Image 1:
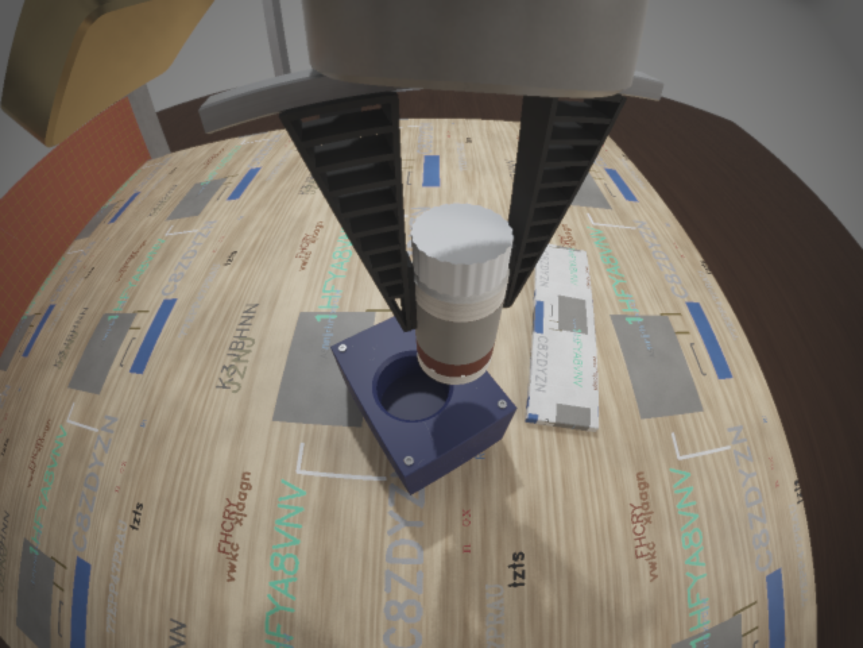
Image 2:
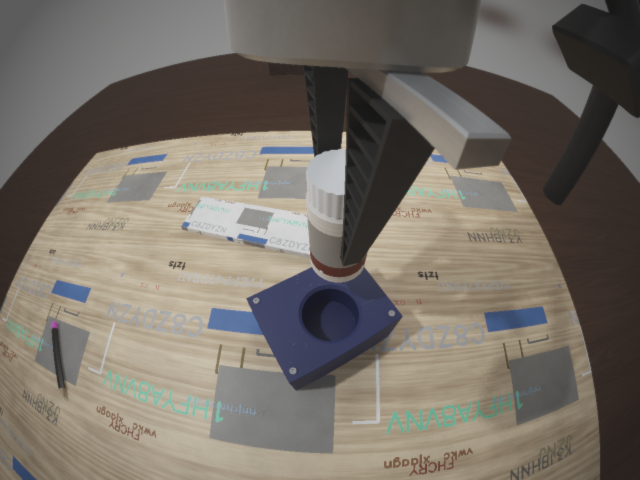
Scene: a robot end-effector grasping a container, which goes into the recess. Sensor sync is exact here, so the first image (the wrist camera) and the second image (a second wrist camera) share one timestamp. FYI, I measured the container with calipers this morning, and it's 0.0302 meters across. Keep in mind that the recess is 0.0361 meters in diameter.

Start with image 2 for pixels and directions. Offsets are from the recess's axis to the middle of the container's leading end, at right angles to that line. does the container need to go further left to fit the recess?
yes
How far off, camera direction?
19 mm too far from the camera.
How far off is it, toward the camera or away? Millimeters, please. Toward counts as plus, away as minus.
-19 mm
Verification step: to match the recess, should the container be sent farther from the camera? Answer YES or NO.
NO
